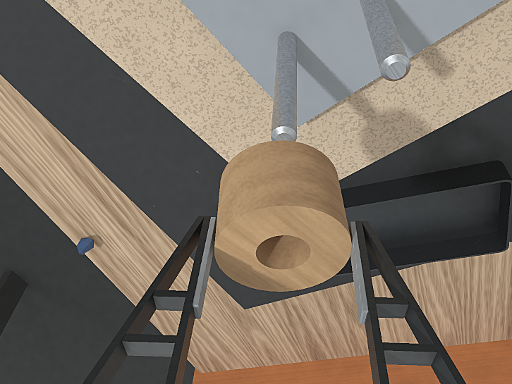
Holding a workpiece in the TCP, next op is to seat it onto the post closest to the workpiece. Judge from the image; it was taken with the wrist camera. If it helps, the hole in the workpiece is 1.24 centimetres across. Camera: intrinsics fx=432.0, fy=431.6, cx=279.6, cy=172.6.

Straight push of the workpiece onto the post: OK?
No. Swing the workpiece's tail end 3.8 degrees left, pivoting on its leading end. Then push it straight on.
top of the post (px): [283, 139]
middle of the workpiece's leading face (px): [279, 186]
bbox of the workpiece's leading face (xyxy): [220, 139, 338, 225]
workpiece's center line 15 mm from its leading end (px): [282, 230]
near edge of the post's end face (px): [284, 132]
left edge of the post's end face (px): [275, 139]
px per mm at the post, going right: 3.3
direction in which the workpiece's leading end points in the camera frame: [-0.04, -0.67, 0.74]
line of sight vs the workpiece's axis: 43.7 degrees

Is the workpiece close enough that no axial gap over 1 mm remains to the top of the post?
no
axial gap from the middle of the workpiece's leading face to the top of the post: 21 mm
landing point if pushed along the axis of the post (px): [281, 137]
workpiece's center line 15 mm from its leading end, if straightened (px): [277, 230]
